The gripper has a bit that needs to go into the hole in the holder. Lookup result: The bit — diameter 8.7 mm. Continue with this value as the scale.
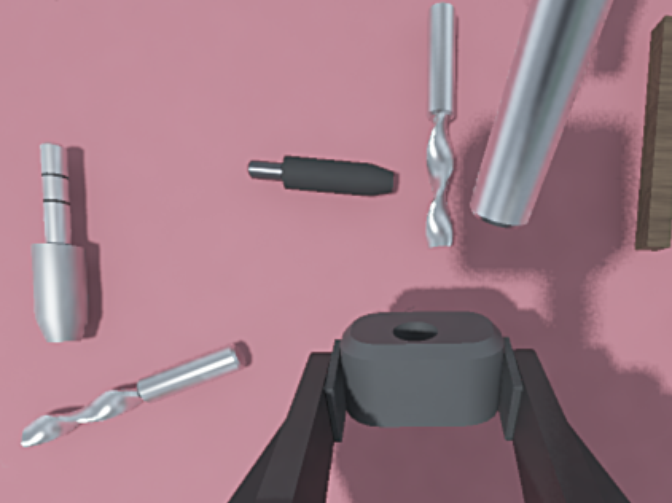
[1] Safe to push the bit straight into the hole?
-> Not yet. Tilt the bit's tail end 14° left and 8° farther from the camera, pivoting on its leading end. Shift the bit 13.5 mm left and 18.5 mm farther from the camera. Then guide it straight in.

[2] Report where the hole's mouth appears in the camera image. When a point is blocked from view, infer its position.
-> (415, 331)

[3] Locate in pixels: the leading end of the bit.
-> (496, 218)

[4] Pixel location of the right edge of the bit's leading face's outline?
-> (519, 223)

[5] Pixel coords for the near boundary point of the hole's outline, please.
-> (413, 341)

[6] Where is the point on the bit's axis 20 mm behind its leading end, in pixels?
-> (551, 57)

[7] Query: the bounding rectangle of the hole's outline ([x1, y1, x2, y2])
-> [392, 322, 438, 341]

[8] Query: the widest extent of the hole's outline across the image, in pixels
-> 46 px

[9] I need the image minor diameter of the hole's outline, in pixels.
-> 19 px

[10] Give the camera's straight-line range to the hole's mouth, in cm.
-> 9.5 cm

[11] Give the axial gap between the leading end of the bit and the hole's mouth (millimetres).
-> 27.0 mm

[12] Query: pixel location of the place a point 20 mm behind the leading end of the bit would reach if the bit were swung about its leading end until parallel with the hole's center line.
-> (508, 53)

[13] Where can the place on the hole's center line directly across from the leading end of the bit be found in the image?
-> (413, 198)

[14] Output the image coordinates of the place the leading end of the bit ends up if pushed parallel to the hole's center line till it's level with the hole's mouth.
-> (485, 378)
